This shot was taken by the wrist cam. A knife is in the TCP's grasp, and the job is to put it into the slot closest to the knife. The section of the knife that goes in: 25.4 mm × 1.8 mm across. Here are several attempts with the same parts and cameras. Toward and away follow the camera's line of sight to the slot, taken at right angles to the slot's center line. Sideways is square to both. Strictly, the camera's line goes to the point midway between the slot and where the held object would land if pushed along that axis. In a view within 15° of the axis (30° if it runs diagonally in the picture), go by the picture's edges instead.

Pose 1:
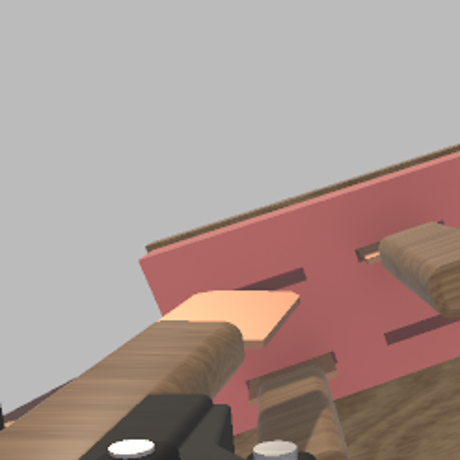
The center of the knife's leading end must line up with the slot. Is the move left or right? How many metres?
right, 0.001 m
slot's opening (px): [259, 288]
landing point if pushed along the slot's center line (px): [255, 278]

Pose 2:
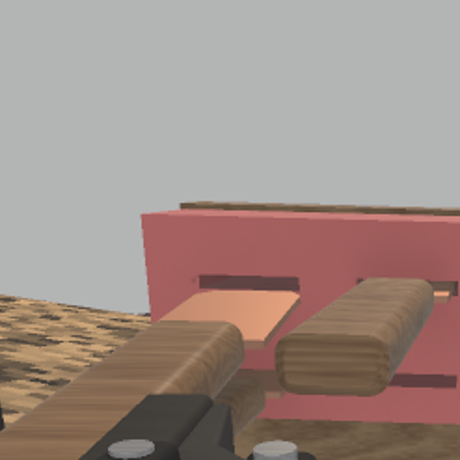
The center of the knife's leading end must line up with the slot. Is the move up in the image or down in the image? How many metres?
up, 0.003 m
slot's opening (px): [249, 282]
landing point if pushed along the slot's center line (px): [272, 284]

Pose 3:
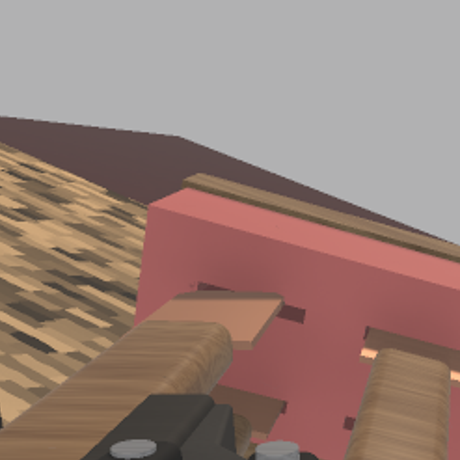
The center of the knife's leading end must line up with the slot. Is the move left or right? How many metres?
right, 0.003 m
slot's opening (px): [251, 302]
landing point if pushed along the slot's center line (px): [238, 292]

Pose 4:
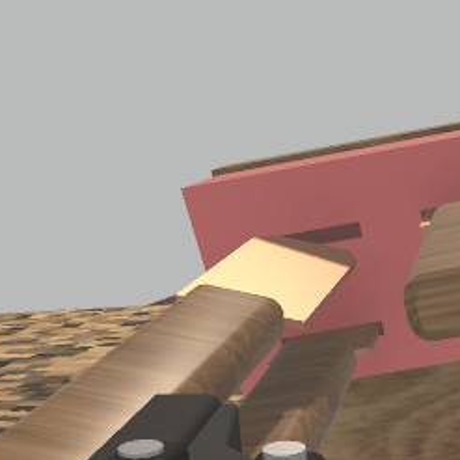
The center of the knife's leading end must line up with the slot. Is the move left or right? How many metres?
left, 0.002 m
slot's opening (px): [308, 238]
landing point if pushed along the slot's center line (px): [317, 240]

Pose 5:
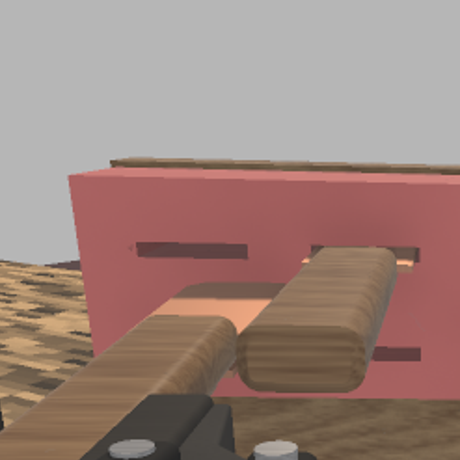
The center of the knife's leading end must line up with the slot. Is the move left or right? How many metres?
left, 0.013 m
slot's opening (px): [192, 250]
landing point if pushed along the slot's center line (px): [247, 282]

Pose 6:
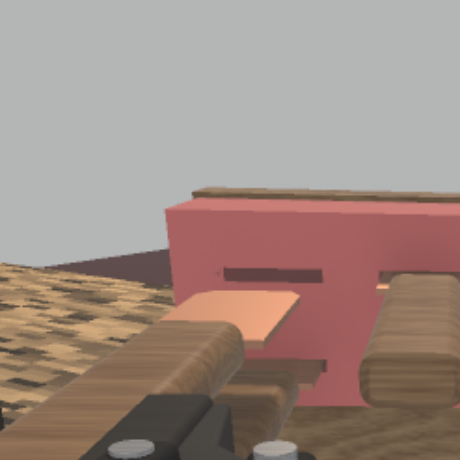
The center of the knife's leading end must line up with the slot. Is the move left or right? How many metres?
0.000 m
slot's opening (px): [273, 275]
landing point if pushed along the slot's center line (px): [273, 275]
